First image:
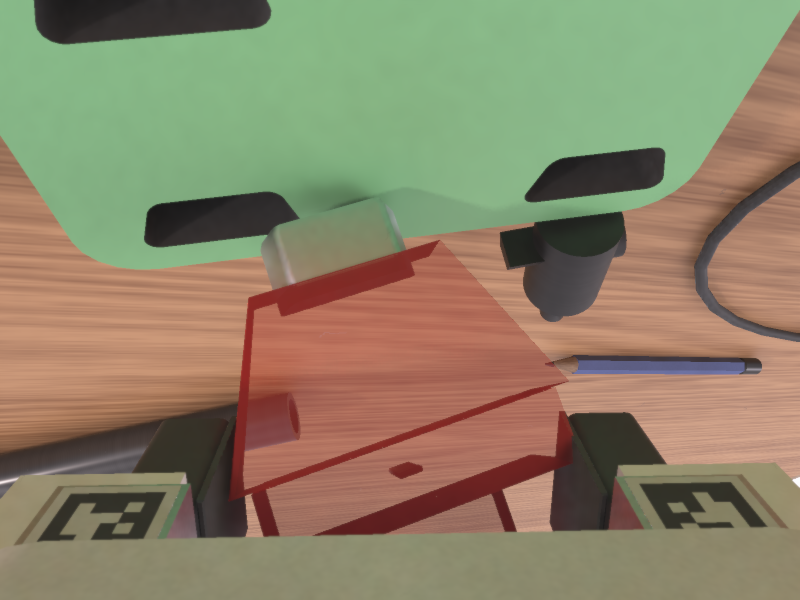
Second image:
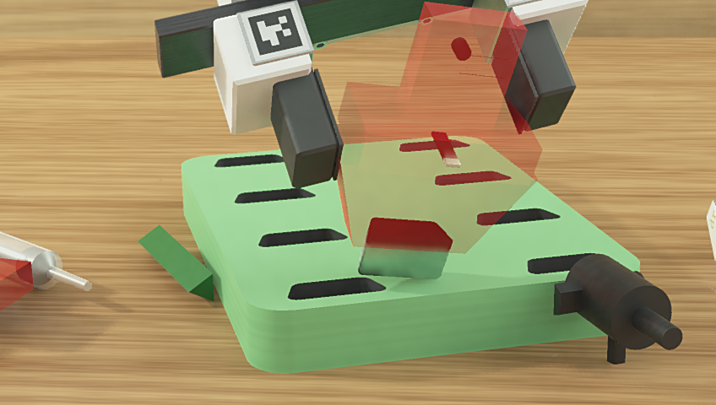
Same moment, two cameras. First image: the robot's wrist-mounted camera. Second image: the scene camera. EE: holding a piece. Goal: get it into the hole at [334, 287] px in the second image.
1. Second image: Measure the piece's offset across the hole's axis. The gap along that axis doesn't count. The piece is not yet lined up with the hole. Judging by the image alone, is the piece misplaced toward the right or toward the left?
Toward the right

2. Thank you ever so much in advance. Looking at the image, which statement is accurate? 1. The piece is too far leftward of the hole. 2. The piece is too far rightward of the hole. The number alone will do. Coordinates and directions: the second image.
2

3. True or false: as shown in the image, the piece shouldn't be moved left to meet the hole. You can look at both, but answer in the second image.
False

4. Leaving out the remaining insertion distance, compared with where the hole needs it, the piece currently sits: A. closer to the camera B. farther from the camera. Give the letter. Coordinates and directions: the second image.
B

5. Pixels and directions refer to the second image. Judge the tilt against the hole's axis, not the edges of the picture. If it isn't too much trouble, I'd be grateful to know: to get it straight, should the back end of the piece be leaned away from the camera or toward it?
Away

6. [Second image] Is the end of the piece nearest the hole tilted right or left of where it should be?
left

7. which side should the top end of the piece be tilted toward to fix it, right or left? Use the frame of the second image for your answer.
left

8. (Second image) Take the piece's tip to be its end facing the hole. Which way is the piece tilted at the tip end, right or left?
Left
